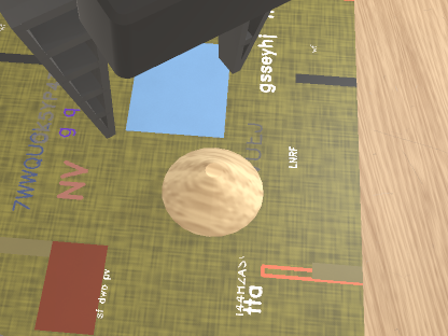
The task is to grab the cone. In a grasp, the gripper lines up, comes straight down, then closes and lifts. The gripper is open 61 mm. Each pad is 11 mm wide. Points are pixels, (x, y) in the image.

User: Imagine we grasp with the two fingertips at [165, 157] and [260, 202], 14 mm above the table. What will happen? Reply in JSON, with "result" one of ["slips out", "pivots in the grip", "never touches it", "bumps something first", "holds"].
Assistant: {"result": "slips out"}
